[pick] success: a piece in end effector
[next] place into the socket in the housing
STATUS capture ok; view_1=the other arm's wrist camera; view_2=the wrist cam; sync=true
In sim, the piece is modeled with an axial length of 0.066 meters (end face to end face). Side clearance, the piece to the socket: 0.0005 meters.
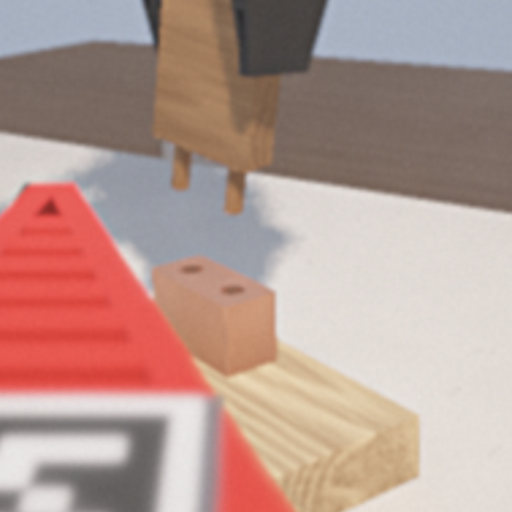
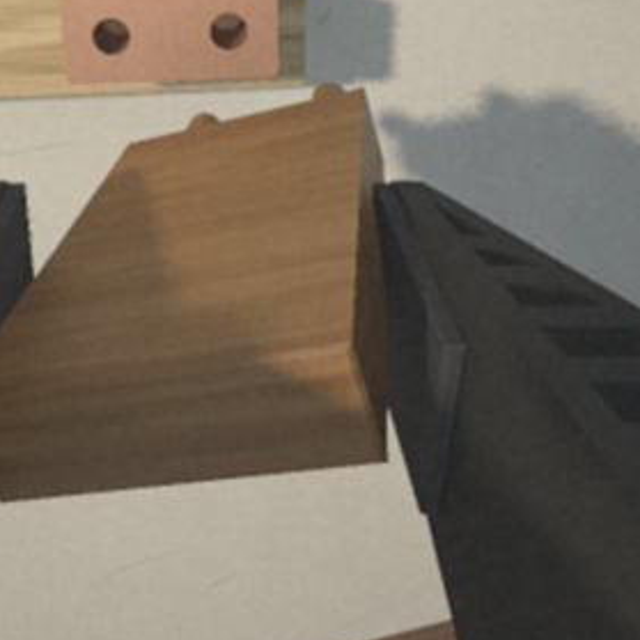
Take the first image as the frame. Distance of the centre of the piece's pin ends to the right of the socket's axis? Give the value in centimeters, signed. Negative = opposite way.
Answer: -0.1

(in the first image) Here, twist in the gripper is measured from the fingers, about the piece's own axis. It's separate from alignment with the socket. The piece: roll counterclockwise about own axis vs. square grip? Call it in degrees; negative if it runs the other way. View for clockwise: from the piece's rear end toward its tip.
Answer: 18

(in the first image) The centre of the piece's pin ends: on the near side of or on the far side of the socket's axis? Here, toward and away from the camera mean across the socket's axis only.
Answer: Far side

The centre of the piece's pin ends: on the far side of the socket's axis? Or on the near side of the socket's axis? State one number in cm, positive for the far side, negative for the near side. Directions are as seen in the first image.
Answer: 1.6

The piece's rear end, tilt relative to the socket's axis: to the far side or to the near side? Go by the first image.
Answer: Near side

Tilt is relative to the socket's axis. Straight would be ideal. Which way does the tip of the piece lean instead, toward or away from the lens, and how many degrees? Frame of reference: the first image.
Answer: Away from the lens, 9°

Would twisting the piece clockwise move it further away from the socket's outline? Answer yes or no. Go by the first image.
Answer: No

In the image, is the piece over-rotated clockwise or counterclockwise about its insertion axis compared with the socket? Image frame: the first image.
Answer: counterclockwise
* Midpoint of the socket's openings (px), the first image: x=211, y=279
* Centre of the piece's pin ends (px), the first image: x=206, y=199
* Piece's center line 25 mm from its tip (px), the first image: x=214, y=109
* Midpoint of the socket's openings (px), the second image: x=169, y=34
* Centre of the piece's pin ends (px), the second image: x=266, y=113
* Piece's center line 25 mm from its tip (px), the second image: x=240, y=189
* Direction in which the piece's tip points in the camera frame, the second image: [0.19, -0.40, 0.90]
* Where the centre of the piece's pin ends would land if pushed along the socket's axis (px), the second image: x=259, y=80
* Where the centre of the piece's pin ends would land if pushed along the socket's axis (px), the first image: x=208, y=257
